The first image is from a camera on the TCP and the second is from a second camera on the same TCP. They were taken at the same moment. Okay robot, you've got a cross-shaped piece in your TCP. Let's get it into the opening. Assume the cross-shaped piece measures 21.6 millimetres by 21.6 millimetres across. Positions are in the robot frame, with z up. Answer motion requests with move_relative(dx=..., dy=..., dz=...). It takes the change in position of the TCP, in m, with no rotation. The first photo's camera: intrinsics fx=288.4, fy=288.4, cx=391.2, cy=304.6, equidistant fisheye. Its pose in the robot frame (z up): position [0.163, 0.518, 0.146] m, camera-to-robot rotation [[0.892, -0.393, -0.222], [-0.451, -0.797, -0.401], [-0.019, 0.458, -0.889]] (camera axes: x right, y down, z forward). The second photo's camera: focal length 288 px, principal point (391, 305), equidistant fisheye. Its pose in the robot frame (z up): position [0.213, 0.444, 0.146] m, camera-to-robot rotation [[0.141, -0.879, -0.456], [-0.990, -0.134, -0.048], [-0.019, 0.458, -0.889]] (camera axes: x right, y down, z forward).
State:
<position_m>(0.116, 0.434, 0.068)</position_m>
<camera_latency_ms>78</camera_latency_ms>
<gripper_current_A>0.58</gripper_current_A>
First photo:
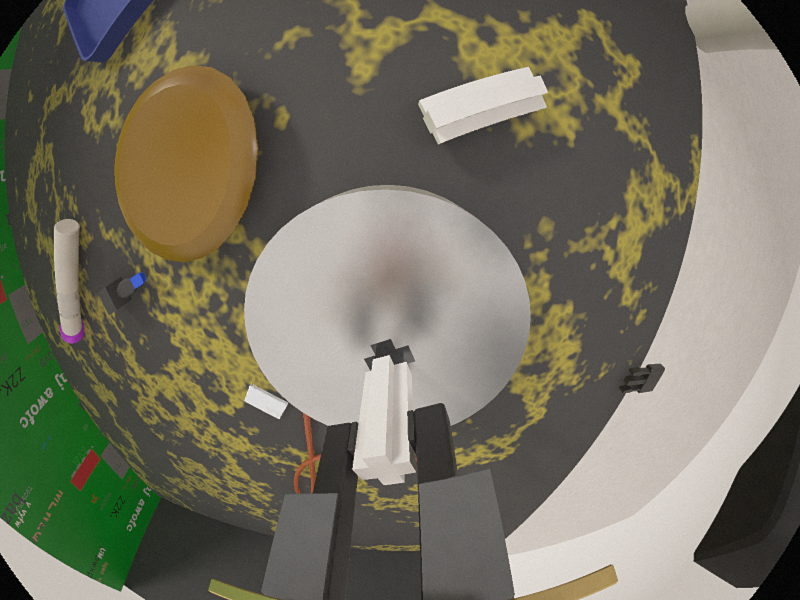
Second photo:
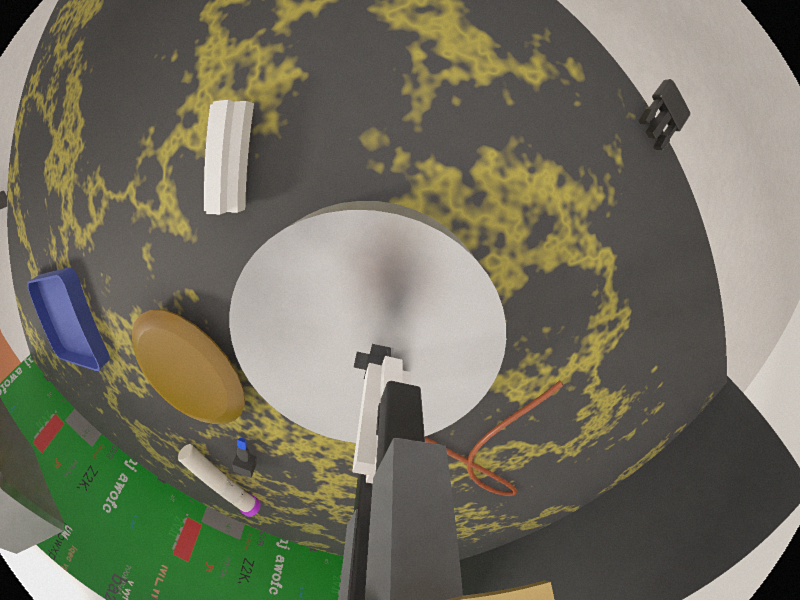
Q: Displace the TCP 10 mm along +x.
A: move_relative(dx=0.010, dy=0.000, dz=0.000)
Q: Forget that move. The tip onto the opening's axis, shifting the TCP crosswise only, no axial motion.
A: move_relative(dx=0.003, dy=0.006, dz=0.000)
